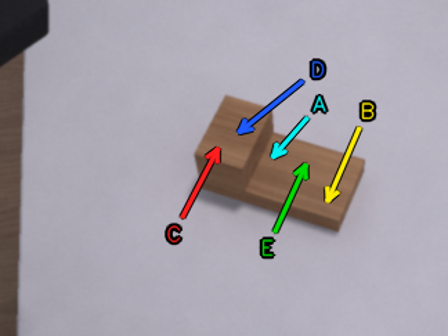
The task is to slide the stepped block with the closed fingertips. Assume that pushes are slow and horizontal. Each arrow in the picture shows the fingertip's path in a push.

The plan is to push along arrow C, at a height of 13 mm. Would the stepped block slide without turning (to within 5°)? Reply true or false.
false
